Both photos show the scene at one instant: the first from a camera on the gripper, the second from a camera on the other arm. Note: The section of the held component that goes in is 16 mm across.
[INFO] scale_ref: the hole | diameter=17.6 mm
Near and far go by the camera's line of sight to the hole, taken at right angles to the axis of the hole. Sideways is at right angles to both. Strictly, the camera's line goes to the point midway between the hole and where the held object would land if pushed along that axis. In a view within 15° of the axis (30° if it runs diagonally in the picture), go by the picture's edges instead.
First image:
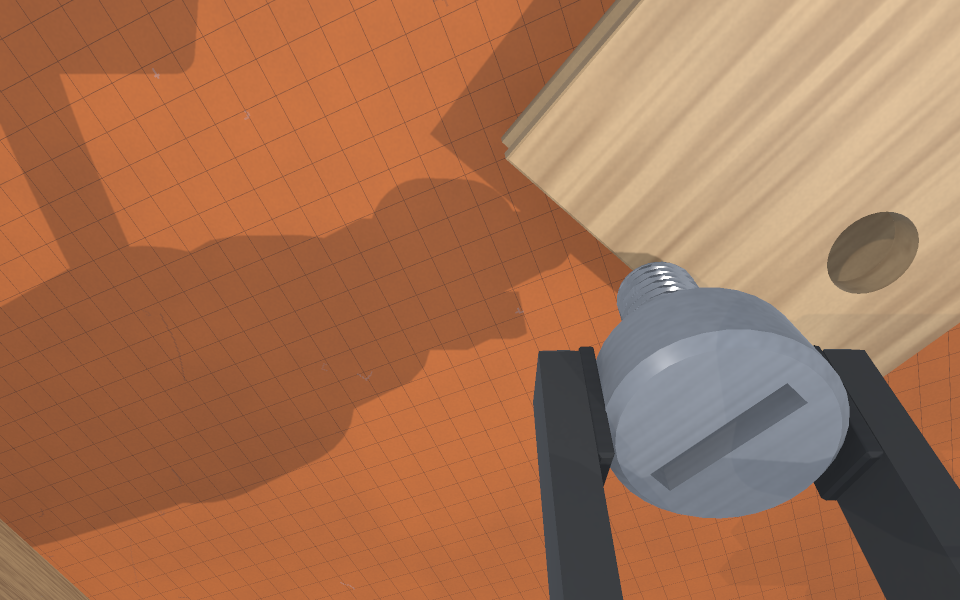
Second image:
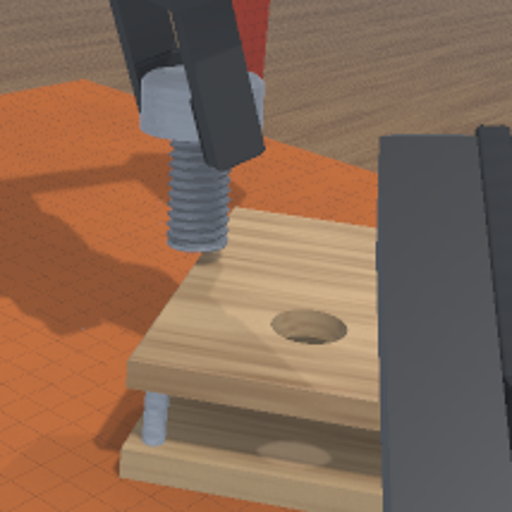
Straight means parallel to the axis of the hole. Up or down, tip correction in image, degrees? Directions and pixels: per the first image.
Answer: Down 3°
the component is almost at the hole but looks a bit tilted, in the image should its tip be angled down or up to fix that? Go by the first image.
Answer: its tip should be angled down.
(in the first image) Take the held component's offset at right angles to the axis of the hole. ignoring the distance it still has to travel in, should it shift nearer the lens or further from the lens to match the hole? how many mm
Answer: further from the lens, 31 mm
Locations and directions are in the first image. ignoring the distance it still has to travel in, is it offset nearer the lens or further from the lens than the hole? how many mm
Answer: nearer the lens, 31 mm
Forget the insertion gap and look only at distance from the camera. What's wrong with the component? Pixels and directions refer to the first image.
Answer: Too close to the camera.
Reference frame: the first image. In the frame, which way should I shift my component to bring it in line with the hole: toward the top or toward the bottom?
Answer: top
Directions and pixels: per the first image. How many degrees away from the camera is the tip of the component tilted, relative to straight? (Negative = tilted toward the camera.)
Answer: 4°
